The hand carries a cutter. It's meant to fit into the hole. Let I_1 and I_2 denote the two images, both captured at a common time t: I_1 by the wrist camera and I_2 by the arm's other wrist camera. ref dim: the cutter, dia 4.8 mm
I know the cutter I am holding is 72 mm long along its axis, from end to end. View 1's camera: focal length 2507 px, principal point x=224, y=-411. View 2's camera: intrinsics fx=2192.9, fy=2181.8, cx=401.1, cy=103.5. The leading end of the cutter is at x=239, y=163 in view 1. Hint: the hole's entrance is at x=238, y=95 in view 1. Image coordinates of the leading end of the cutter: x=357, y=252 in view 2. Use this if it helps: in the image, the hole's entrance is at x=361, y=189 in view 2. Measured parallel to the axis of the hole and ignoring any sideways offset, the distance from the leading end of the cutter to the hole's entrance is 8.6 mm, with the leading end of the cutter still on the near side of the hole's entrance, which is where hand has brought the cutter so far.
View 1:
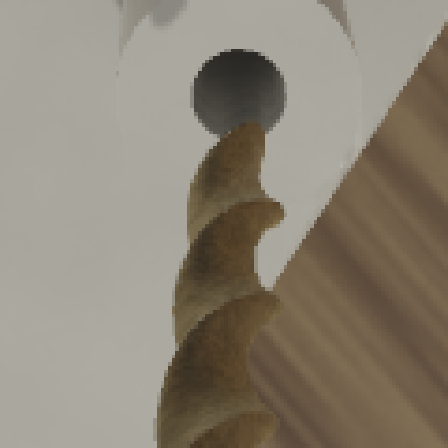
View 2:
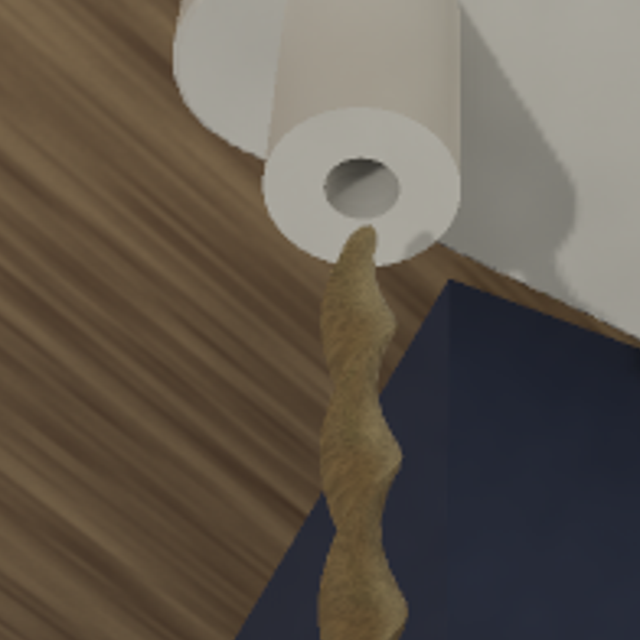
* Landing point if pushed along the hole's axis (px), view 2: x=362, y=176
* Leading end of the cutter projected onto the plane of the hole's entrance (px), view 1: x=236, y=114
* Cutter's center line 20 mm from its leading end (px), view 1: x=227, y=309
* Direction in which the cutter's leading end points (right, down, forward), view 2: [-0.03, -0.56, 0.83]
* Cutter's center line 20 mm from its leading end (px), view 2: x=361, y=463

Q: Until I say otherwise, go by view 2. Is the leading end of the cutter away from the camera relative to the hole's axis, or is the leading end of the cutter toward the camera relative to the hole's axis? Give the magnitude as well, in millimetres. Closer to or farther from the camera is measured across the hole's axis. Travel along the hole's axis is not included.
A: 1.0 mm toward
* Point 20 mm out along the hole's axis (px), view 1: x=247, y=220

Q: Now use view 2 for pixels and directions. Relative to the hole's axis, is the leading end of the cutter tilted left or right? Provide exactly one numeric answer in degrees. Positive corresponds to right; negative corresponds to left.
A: -3

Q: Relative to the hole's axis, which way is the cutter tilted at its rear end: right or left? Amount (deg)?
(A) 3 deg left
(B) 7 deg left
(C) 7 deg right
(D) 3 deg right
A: D
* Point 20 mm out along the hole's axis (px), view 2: x=349, y=380
